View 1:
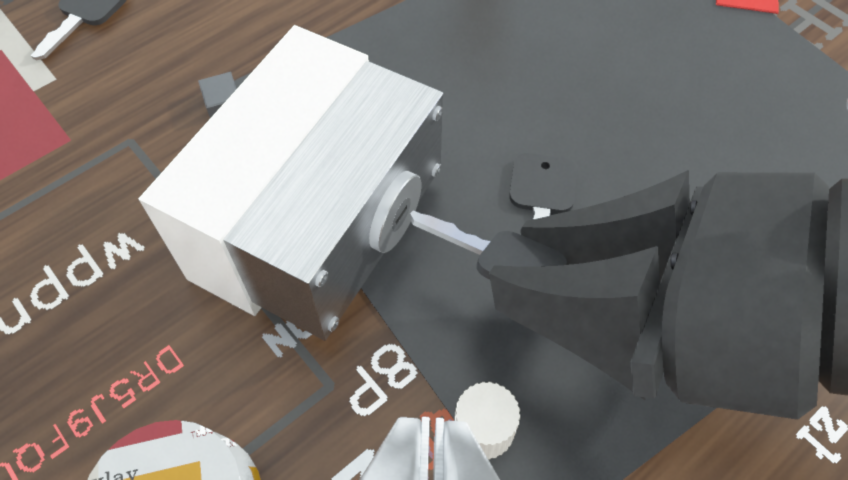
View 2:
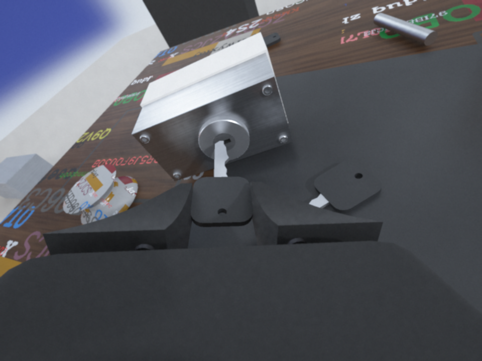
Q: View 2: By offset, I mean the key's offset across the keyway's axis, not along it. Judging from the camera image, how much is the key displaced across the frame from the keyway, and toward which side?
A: 1.6 mm toward the left

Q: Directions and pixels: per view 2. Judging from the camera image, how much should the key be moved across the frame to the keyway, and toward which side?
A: 1.6 mm toward the right

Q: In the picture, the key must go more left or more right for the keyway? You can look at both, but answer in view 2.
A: More right

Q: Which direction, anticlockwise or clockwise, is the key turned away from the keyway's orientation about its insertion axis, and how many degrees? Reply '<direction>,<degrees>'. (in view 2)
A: clockwise,24

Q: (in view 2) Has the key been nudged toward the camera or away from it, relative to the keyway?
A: Toward it
